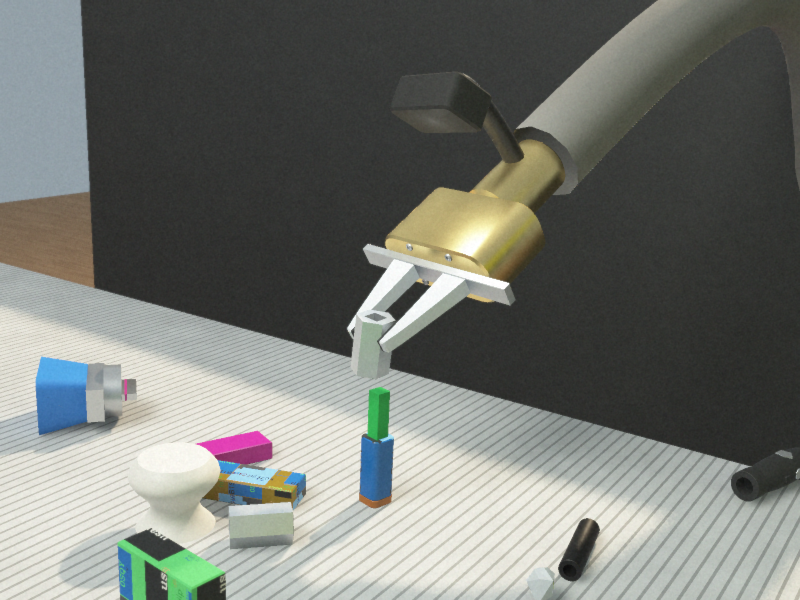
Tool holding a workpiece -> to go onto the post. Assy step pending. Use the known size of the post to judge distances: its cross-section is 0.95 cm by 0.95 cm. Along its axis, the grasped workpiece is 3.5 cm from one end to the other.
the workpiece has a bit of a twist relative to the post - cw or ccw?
ccw
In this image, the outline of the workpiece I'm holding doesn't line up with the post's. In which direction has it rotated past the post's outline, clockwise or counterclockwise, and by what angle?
Counterclockwise, 8.4°.
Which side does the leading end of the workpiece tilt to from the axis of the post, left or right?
left
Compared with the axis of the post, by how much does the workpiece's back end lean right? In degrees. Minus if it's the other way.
+4.1
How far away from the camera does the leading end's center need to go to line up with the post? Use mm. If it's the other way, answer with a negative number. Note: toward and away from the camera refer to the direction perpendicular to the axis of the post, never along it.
-1.3
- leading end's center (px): (369, 371)
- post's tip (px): (379, 390)
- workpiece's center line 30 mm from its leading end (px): (374, 325)
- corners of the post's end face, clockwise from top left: (368, 390), (380, 386), (390, 391), (378, 394)
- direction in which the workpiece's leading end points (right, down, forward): [-0.12, 0.93, 0.35]
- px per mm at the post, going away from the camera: 0.6
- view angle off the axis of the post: 68.7 degrees
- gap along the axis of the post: 11.9 mm
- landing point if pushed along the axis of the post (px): (368, 389)
